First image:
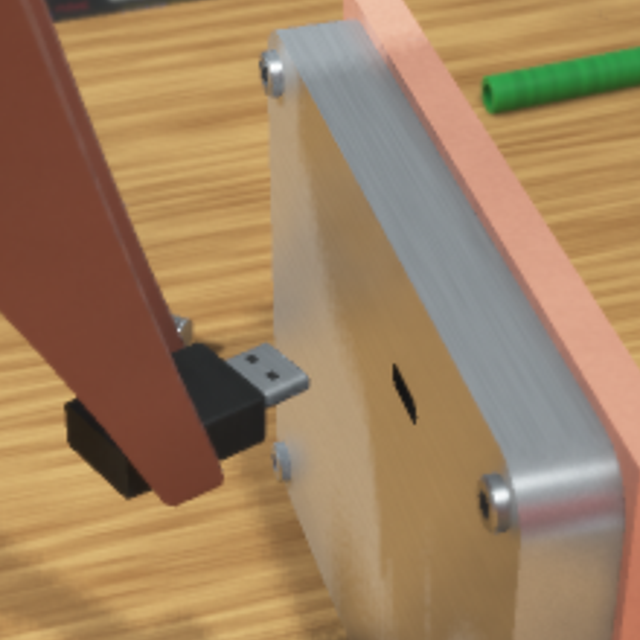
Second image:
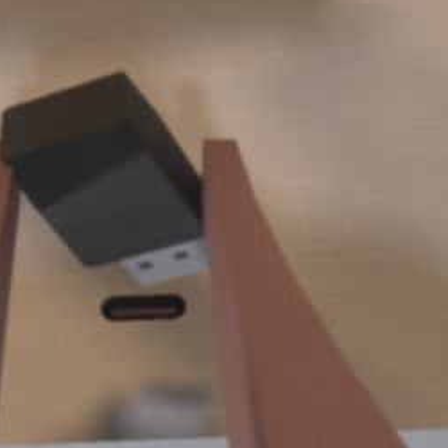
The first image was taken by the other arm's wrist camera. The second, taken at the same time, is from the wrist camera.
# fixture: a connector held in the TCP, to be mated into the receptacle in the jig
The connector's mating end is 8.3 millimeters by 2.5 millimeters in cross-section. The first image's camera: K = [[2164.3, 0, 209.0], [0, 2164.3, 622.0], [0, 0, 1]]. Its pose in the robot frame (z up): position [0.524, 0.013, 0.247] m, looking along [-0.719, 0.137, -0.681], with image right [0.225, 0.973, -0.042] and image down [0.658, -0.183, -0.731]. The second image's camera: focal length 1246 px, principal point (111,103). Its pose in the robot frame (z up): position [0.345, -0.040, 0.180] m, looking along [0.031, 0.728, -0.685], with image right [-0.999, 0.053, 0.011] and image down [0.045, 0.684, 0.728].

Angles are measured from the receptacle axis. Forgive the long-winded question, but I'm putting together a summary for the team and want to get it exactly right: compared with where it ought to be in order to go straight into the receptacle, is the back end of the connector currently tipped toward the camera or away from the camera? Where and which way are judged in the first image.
Toward

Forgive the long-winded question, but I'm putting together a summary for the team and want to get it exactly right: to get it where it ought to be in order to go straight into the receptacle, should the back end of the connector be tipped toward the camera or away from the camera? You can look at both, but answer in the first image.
Away

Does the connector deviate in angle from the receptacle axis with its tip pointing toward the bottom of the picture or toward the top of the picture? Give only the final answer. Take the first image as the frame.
Up

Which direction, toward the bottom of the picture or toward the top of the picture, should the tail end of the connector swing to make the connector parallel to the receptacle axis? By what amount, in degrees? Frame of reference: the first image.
Up, 13°

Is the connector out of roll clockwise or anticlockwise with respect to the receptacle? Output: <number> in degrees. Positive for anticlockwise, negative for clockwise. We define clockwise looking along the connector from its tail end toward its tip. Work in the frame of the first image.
-1

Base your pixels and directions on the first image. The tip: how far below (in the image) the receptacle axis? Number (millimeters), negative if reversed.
-5.0

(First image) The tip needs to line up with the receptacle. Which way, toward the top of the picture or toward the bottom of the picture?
Down

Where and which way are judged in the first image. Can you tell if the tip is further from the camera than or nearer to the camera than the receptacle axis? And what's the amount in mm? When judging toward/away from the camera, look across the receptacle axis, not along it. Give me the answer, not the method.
Further, 0.5 mm
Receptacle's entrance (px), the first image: (404,393)
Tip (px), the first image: (287,365)
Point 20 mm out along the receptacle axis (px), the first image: (221,425)
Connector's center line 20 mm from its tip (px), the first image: (130,436)
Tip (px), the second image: (176,268)
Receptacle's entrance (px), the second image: (143,307)
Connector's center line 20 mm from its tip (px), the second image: (83,144)
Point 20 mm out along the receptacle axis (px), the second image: (136,185)
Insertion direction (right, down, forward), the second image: [0.05, 0.68, 0.73]
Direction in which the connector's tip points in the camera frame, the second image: [0.42, 0.61, 0.67]
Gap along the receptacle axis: 11.9 mm
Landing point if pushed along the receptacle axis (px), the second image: (178,336)
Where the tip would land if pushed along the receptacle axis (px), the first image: (395,347)
